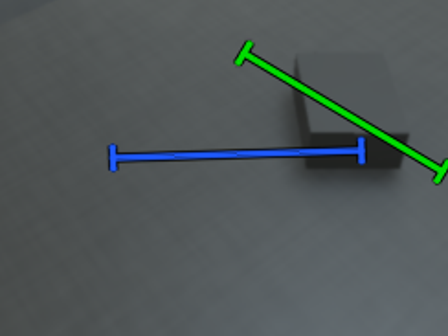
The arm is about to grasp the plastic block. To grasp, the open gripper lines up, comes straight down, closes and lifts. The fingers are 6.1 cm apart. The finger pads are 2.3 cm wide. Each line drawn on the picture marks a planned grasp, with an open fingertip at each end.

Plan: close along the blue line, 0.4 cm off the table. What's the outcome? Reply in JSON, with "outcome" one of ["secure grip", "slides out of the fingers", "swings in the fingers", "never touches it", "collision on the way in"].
{"outcome": "collision on the way in"}
